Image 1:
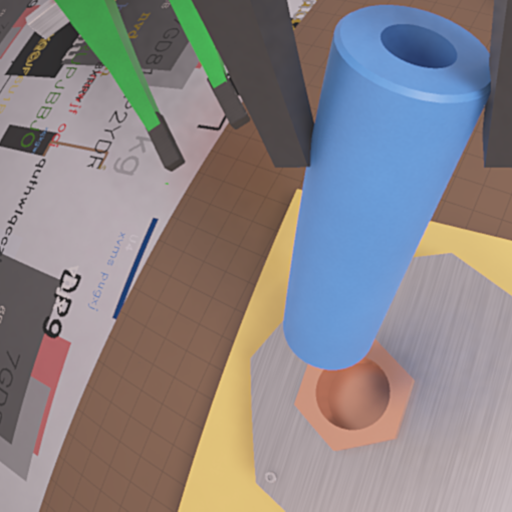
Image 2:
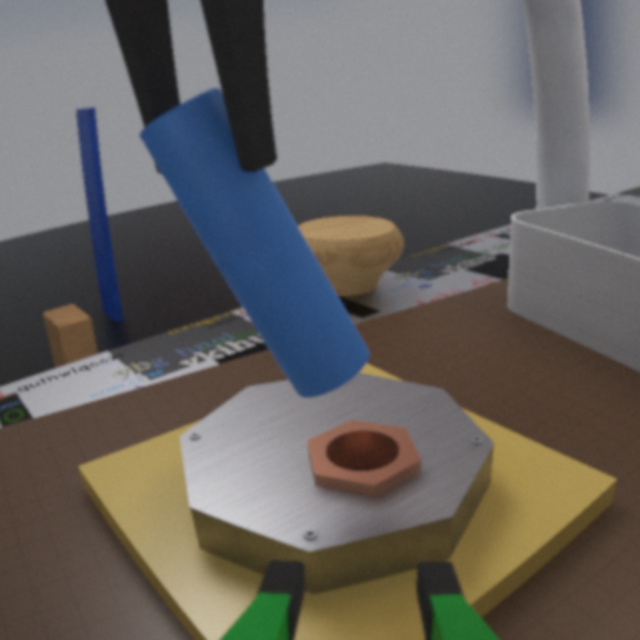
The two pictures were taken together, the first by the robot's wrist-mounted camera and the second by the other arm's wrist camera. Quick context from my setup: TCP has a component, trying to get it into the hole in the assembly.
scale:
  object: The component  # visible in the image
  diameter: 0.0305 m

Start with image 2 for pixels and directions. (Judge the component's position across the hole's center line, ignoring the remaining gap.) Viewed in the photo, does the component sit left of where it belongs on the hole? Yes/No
Yes

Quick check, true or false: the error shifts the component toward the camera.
True

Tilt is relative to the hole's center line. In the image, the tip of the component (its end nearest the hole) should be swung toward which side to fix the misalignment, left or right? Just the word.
left

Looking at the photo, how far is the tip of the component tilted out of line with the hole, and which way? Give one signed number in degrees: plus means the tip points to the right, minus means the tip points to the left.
26°
